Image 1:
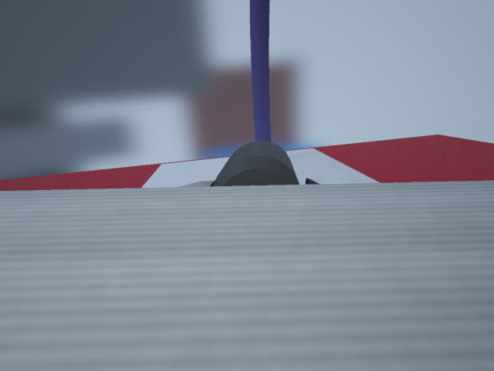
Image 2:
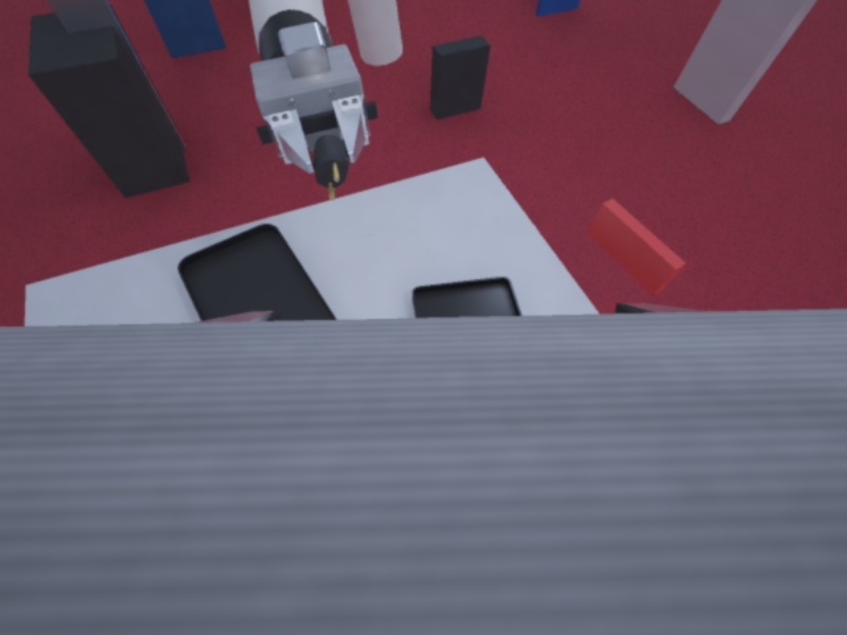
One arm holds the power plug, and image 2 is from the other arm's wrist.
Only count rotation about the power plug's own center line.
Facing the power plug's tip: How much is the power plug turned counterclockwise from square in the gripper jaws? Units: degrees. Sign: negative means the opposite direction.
-21.8
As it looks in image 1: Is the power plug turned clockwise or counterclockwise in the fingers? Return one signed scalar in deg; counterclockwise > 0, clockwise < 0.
21.8
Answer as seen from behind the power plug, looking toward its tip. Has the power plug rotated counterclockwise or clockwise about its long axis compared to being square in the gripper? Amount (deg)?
counterclockwise, 21.8 deg
